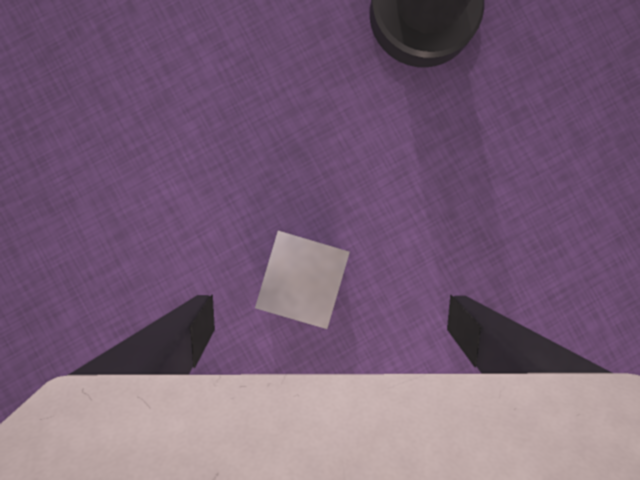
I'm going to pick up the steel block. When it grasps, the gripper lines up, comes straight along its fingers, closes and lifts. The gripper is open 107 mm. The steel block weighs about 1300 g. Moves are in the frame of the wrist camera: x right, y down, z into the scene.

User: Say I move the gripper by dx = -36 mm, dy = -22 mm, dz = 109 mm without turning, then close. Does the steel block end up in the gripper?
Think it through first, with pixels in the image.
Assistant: Open fingertips: (205, 254) and (350, 254)
Their height above the table: 32 mm
Way in: clear.
The fingers overlap it by 37 mm from their tips.
Width at the pads: 48 mm
Once gripped, the pads press on it head-on.
Weight: about 1300 g
Center of mass: (303, 276)
The pads can hold that.
Answer: Yes.

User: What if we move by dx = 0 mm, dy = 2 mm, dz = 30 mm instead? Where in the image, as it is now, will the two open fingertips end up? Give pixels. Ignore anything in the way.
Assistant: (229, 305) and (429, 305)

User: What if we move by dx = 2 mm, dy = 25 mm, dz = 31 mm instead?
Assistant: (233, 347) and (432, 346)

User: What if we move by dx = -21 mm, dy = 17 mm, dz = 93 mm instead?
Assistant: (219, 312) and (373, 312)

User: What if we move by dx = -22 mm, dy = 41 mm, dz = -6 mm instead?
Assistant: (158, 409) and (402, 408)
